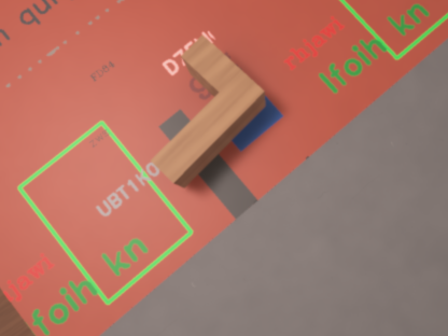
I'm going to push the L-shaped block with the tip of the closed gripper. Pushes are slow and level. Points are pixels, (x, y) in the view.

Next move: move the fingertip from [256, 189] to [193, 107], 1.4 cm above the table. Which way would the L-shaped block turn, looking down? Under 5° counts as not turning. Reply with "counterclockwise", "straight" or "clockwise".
clockwise
